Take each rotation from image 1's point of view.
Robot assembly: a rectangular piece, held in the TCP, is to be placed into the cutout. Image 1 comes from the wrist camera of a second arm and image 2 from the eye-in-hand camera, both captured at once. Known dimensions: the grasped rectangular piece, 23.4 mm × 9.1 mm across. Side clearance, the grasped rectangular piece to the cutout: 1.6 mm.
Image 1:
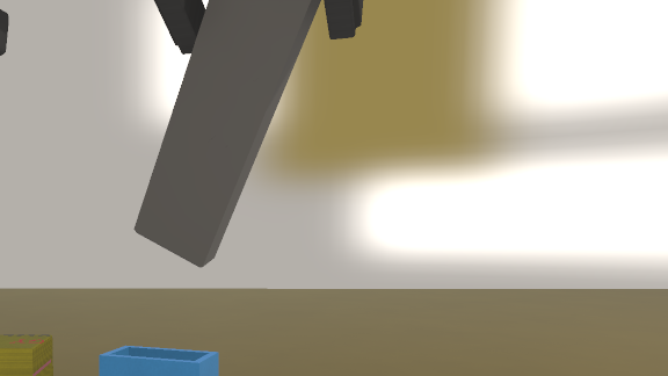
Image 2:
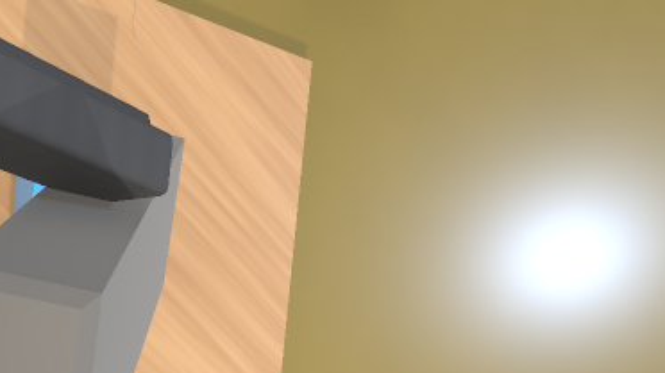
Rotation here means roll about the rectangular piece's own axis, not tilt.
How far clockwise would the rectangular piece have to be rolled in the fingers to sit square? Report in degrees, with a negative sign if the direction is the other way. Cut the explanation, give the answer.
-4

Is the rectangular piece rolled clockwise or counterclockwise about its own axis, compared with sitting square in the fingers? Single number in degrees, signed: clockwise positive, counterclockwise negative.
4
